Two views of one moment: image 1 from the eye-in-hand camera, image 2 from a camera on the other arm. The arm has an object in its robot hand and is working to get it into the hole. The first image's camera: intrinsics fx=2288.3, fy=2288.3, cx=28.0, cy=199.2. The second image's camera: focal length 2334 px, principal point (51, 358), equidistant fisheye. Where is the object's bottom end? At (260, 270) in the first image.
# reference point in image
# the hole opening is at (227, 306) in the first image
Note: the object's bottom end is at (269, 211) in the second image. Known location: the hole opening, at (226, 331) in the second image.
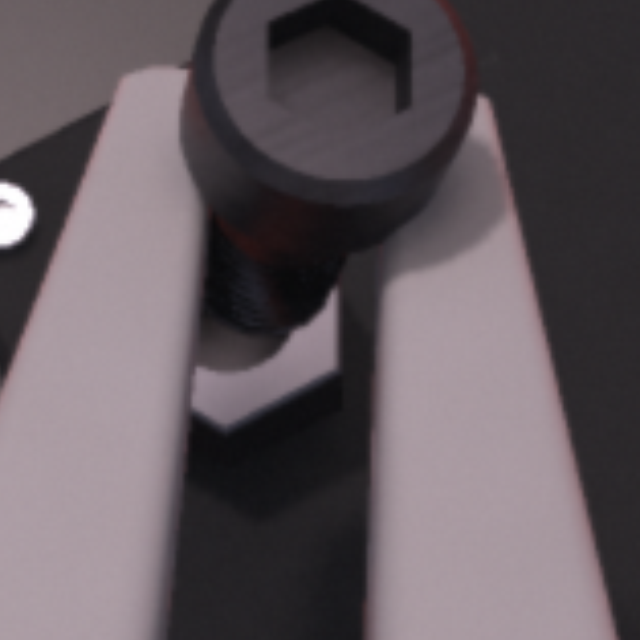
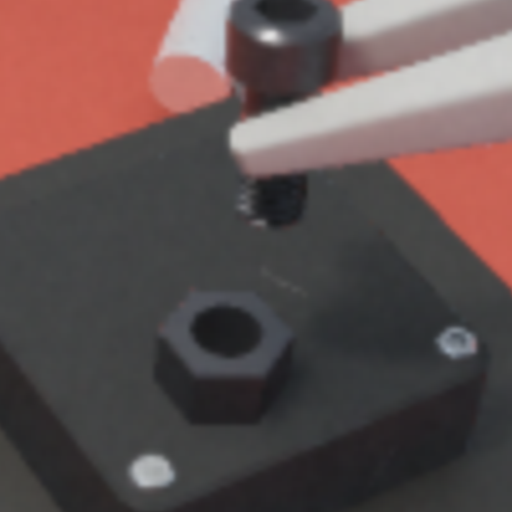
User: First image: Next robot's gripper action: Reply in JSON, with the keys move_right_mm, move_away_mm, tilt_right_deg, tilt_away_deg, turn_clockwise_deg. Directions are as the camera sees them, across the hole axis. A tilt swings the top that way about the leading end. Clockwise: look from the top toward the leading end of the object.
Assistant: {"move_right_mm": -2.5, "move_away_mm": 4.8, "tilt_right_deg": -9, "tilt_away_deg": 0, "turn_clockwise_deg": 0}
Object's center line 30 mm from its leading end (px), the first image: (332, 80)
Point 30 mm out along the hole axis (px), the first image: (209, 155)
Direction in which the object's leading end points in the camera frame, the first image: [-0.04, 0.37, 0.93]
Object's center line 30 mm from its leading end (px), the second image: (284, 22)
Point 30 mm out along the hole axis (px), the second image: (244, 176)
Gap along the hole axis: 20.9 mm
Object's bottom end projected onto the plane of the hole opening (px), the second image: (256, 316)
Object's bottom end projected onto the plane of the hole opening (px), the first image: (267, 363)
